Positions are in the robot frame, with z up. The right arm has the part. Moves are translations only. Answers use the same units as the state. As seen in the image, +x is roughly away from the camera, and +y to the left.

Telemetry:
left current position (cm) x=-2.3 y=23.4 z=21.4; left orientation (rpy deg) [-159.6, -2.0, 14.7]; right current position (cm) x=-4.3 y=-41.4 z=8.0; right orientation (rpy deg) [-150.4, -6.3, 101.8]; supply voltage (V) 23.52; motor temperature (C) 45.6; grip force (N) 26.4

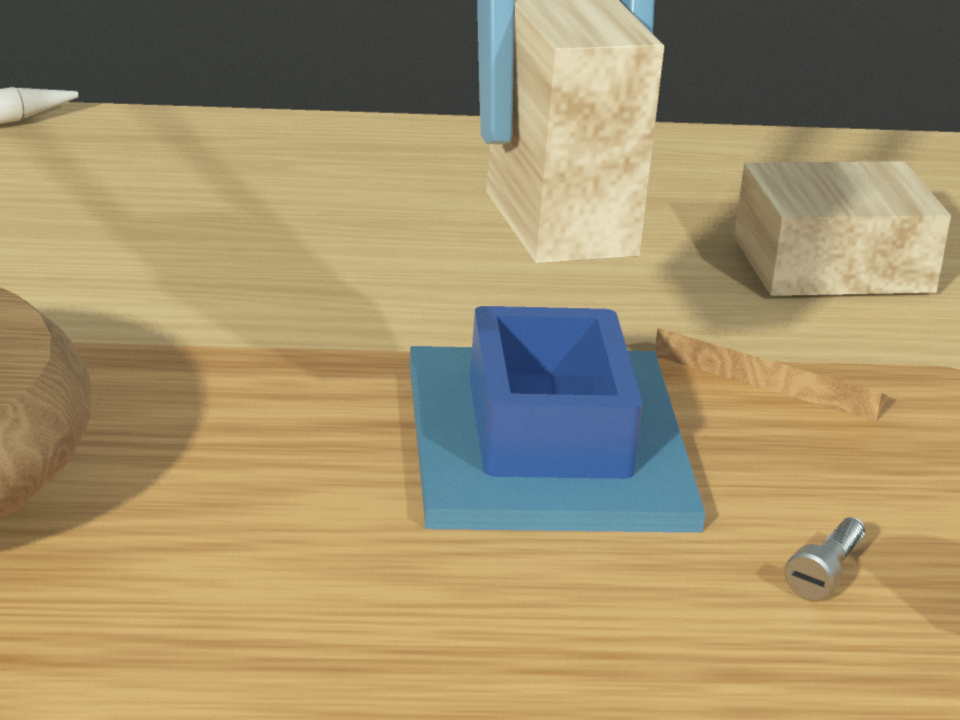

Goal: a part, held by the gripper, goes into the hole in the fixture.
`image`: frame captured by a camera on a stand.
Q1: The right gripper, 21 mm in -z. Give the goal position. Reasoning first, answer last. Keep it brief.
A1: Now at x=-4.3 y=-41.4 z=8.0
Move by x=0.0 y=0.0 z=-2.1
x: -4.3 + 0.0 = -4.3
y: -41.4 + 0.0 = -41.4
z: 8.0 - 2.1 = 5.9
=> x=-4.3 y=-41.4 z=5.9
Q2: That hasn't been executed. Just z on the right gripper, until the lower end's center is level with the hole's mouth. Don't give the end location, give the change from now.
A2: x=0.0 y=0.0 z=-3.6
